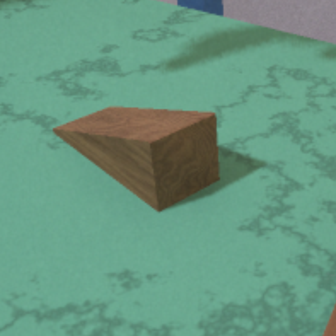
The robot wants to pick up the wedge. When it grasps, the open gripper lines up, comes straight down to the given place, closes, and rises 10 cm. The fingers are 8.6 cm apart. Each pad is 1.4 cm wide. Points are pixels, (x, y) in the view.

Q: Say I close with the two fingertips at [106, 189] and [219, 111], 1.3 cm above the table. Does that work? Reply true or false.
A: true
